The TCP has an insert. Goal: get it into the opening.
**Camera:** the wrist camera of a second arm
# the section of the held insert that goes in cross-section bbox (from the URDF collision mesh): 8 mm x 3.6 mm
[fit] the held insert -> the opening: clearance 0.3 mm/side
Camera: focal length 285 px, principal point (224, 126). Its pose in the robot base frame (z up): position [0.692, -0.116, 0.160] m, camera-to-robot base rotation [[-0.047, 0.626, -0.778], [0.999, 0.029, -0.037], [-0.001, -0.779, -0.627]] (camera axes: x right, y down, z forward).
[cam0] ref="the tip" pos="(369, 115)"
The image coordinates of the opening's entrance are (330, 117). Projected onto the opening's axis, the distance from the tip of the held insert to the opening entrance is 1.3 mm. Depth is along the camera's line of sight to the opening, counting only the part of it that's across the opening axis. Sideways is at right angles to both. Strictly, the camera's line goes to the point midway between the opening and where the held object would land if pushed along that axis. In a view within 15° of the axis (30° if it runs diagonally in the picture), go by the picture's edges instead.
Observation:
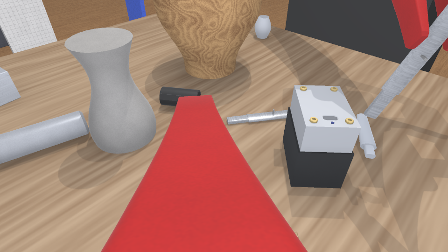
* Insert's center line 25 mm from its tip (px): (397, 82)
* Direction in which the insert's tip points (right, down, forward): [-0.30, 0.73, 0.62]
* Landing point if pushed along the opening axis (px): (368, 117)
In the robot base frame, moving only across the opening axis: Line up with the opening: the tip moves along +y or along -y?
-y
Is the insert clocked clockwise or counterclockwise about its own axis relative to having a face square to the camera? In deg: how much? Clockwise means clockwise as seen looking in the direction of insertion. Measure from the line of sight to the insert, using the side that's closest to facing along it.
Unclear from this view: probably between 22° counterclockwise and 54° counterclockwise. I'd look again from closer, or from another side.
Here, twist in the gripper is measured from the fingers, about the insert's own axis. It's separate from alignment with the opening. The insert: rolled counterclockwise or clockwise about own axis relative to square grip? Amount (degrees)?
Hard to tell from this view: somewhere between 21° clockwise and 10° counterclockwise. A closer look or another angle would help.
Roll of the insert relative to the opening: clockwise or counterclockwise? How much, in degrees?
Can't tell exactly from this view: probably between 9° clockwise and 23° counterclockwise. I'd look again from closer, or from another side.
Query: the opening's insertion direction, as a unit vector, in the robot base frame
[0.00, 0.00, -1.00]
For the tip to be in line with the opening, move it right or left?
Left
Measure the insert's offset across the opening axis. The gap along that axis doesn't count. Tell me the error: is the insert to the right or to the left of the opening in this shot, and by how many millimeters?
To the right, 20.8 millimeters
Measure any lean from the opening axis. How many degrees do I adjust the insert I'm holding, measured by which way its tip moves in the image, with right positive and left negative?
16°
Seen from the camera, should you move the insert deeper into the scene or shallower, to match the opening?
Shallower
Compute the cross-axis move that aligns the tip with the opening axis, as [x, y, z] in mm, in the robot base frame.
[1.2, -23.7, 0.0]
